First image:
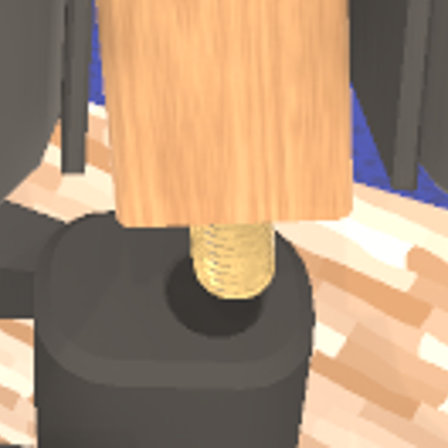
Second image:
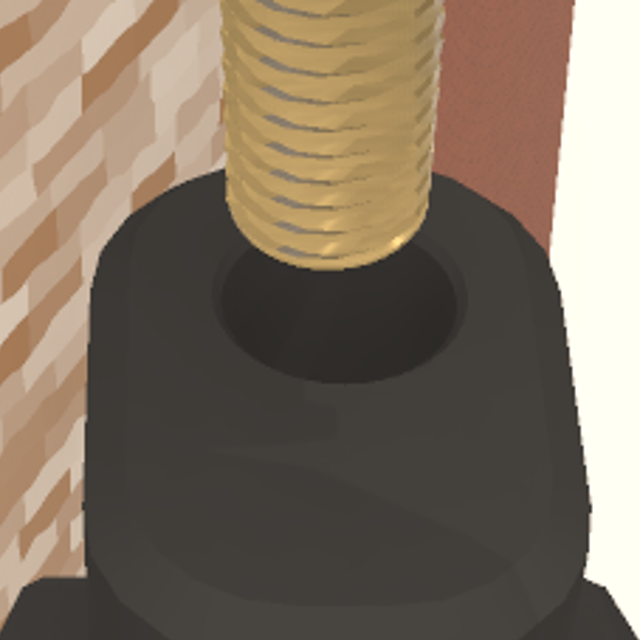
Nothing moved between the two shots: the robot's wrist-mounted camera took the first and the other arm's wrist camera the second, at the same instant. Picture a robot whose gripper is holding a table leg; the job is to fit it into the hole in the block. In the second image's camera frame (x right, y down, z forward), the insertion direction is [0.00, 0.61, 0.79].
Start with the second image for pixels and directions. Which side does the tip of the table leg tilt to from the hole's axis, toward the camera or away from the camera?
Away
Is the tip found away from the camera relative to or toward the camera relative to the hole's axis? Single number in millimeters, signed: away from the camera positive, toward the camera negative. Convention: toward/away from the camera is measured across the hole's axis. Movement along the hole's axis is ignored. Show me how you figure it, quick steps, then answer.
The second image: tip at x=328, y=198, hole at x=339, y=293
The first image: tip at x=234, y=265, hole at x=214, y=290
Let g be the gap along the axis, d the offset away from the second image's camera, and s the offset to the right in the second image
s ≈ -0.7 mm
In the second image it looks 3.6 mm out along the axis: 0.74 g + 0.67 d = 3.6
In the first image it looks 1.7 mm across the axis (right is positive): 1.0 d + 0.07 s = 1.7
Solving: g = 3.3 mm, d = 1.7 mm
Answer: 1.7
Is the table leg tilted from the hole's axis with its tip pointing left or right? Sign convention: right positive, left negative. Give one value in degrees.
2
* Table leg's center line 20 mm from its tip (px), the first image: x=225, y=121
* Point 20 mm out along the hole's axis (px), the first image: x=226, y=156
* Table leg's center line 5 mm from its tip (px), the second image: x=330, y=101
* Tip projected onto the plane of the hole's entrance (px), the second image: x=324, y=263
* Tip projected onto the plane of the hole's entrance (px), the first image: x=232, y=285
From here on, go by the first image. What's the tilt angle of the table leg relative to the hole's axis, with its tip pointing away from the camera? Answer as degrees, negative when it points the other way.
-1
